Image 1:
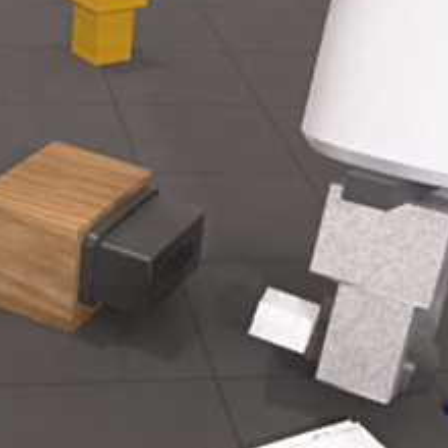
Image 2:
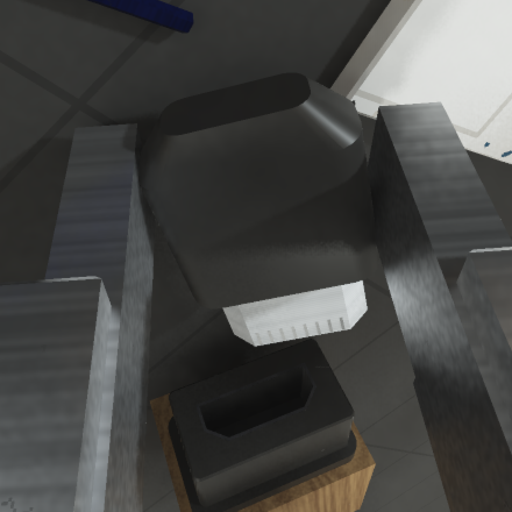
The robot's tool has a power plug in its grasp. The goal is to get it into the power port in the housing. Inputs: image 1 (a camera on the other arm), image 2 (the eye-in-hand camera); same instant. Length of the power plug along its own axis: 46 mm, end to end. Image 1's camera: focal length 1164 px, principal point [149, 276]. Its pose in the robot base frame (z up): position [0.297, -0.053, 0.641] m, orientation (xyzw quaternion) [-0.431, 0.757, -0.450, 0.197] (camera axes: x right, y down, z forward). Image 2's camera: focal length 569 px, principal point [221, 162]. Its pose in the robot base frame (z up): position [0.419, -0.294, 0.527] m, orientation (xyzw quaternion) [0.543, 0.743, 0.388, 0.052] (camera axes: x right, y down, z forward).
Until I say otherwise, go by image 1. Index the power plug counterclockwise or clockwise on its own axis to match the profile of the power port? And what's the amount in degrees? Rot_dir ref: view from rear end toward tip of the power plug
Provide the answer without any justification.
18° counterclockwise
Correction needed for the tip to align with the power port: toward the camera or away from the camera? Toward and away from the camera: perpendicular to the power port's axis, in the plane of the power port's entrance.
Away
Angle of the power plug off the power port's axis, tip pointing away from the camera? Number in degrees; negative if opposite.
-12
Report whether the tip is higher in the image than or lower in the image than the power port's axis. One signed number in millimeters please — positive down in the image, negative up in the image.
4
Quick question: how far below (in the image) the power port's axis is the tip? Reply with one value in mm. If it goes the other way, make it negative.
4
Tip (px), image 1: [259, 308]
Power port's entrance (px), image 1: [176, 263]
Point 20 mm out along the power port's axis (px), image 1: [243, 286]
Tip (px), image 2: [299, 319]
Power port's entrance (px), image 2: [259, 403]
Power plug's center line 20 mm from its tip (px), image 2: [276, 243]
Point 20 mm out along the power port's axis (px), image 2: [257, 355]
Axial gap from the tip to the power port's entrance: 28 mm
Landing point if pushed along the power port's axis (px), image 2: [295, 390]
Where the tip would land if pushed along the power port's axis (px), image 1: [163, 275]
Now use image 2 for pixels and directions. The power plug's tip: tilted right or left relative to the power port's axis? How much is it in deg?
12° right
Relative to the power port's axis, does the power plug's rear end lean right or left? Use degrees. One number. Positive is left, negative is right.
12
